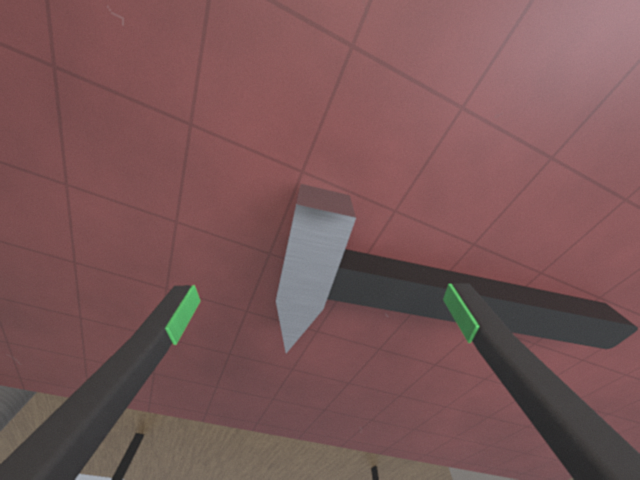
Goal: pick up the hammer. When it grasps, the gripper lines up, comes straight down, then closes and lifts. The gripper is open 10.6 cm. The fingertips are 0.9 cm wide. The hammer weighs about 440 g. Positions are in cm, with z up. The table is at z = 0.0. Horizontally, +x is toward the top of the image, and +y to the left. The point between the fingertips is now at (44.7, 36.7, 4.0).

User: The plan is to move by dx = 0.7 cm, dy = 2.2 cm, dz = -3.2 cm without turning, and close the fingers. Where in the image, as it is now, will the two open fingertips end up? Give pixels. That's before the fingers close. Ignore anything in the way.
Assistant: (177, 240) and (381, 238)

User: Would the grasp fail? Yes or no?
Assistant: No
